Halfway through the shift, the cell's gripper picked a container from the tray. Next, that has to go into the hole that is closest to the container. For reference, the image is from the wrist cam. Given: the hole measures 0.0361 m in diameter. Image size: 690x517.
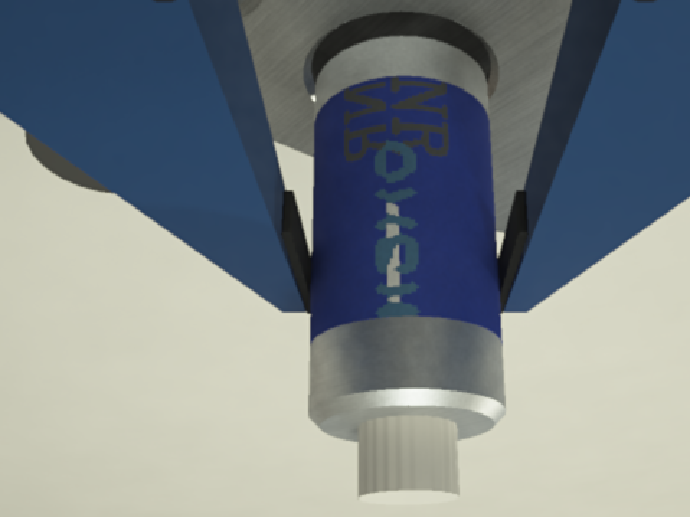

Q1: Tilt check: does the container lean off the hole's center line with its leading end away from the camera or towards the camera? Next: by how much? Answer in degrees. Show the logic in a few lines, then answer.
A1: If it were straight, the container would be seen about 54° from end-on
It's seen about 54° from end-on
Its back end leans 54 - 54 = 0°
Final answer: 0°
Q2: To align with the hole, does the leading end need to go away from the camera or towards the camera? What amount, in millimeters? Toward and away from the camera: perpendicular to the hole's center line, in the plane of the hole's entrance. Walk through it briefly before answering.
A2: Leading end at (401,85), hole at (401,79)
Gap along the axis ≈ 3.0 mm
Pushed straight in, it lands at (401,73)
Its miss has a component of 6.6 px towards the camera
Scale that way ≈ 3.14 px/mm
Offset = 6.6 / 3.14 = 2.1 mm
Final answer: away, 2.1 mm
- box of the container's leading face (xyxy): [325, 34, 475, 128]
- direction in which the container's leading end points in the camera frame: [-0.02, -0.95, 0.32]
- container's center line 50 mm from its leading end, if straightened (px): (402,324)
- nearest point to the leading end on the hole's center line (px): (401,92)
